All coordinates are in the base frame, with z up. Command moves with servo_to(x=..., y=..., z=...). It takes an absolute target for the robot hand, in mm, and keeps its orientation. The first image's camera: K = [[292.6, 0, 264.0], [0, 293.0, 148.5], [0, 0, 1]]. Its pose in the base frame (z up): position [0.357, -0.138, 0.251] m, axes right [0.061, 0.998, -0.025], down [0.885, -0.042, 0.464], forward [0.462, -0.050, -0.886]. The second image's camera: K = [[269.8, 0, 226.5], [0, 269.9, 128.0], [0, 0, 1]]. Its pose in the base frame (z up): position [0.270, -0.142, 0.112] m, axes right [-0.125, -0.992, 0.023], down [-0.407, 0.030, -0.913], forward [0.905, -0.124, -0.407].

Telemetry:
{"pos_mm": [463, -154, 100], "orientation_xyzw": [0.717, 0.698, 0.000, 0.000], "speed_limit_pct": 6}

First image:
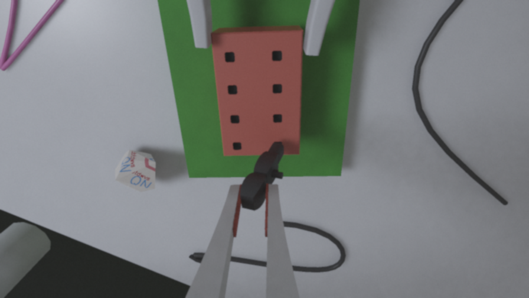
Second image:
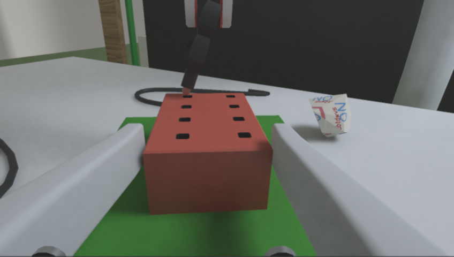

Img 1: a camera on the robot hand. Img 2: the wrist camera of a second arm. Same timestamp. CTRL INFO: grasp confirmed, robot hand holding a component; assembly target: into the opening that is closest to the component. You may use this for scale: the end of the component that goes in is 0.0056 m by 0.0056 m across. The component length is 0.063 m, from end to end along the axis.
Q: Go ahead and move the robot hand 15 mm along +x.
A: servo_to(x=478, y=-154, z=100)
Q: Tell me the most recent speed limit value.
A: 6%
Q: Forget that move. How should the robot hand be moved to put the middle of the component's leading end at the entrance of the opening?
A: servo_to(x=464, y=-156, z=98)
